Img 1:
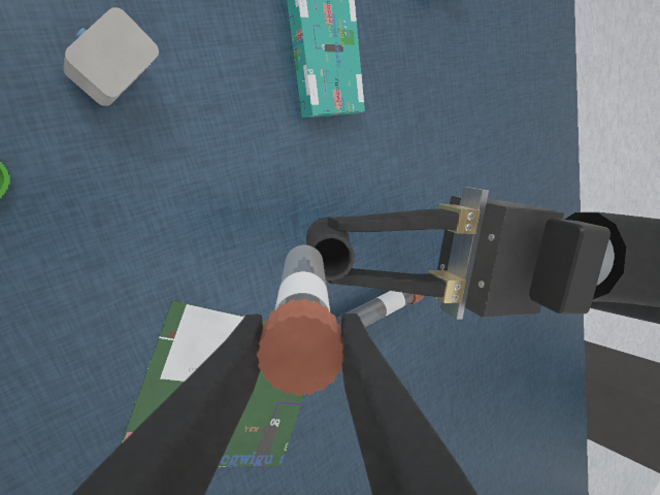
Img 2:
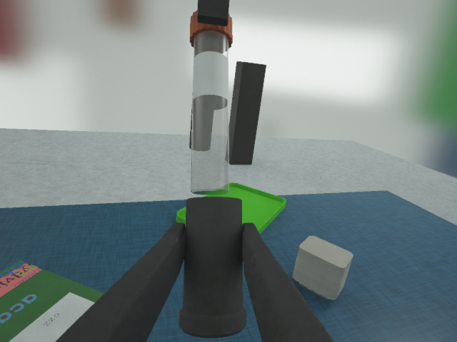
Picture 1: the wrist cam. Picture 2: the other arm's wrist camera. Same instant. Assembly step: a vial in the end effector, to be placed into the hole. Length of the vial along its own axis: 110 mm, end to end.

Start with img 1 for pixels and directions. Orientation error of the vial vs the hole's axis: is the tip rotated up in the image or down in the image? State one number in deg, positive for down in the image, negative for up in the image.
0

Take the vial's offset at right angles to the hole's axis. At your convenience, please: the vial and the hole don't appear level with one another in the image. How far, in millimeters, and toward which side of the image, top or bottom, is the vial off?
Toward the bottom, 1 mm

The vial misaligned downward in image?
Yes

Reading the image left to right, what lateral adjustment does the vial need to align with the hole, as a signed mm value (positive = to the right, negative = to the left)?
+15 mm

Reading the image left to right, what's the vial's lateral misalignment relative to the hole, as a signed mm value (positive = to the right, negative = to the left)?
-15 mm

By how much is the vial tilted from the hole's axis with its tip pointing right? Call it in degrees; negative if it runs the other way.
-1

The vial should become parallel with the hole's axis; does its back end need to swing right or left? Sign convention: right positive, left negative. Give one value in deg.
-1
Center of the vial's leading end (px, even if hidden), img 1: [304, 262]
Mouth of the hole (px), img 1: [330, 257]
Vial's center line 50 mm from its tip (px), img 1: [303, 292]
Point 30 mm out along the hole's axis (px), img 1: [333, 272]
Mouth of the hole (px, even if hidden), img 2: [214, 199]
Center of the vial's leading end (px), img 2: [209, 193]
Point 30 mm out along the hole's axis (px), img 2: [214, 143]
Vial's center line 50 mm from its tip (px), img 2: [210, 109]
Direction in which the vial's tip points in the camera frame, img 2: [0.00, 0.98, -0.20]
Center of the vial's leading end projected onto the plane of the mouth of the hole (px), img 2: [209, 202]
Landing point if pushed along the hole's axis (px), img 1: [304, 260]
